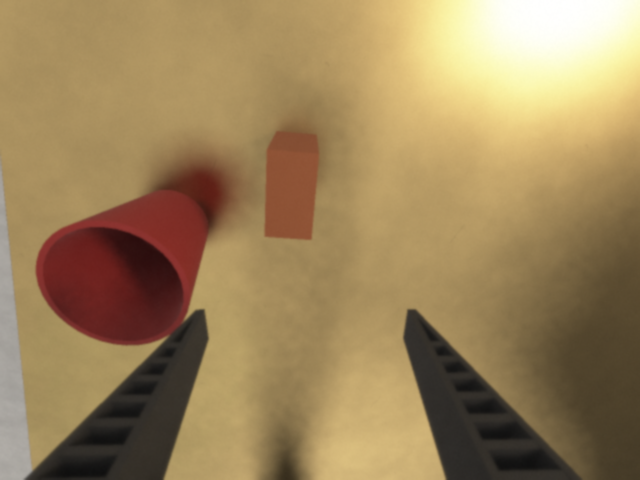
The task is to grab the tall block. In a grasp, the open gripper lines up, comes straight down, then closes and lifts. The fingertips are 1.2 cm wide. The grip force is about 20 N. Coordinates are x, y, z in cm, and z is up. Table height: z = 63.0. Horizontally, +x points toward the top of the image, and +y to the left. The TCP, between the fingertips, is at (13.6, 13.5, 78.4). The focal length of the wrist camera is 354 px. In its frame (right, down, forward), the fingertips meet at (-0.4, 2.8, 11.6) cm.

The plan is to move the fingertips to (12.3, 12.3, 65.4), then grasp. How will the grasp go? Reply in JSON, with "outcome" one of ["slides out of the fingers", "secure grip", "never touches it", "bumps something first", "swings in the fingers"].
{"outcome": "bumps something first"}

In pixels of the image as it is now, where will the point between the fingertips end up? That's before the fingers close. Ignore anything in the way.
(325, 214)

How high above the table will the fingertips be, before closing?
2.4 cm

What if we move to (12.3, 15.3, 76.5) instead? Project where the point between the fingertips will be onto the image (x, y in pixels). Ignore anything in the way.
(260, 320)

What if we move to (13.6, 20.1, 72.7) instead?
(167, 247)

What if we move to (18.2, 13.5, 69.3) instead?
(306, 134)
